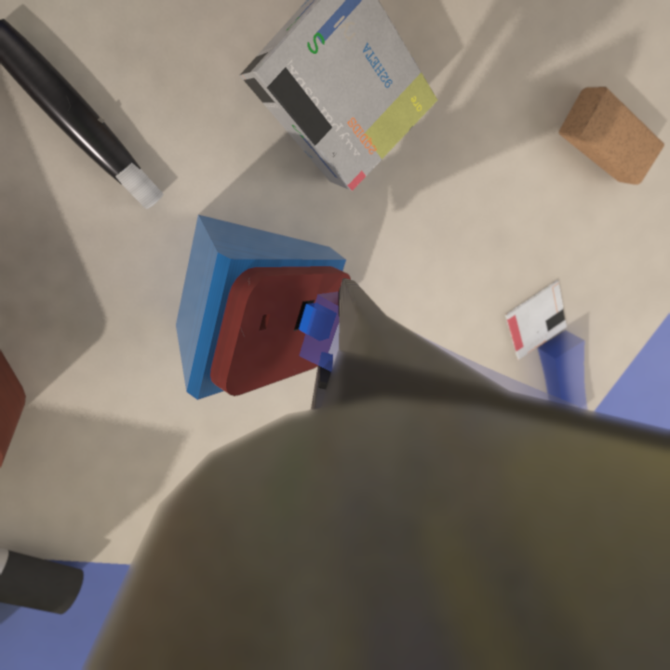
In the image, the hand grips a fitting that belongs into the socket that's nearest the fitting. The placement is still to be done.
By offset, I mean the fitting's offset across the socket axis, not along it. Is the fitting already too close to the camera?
Yes
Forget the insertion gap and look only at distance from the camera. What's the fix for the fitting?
Move it away from the camera.
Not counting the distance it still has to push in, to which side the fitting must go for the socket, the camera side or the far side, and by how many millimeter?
To the far side, 4.7 mm.
